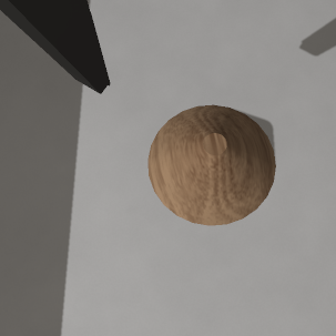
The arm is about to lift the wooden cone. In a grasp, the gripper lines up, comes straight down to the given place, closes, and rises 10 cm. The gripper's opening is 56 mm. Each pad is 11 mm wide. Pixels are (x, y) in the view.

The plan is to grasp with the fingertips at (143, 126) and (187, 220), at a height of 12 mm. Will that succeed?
No
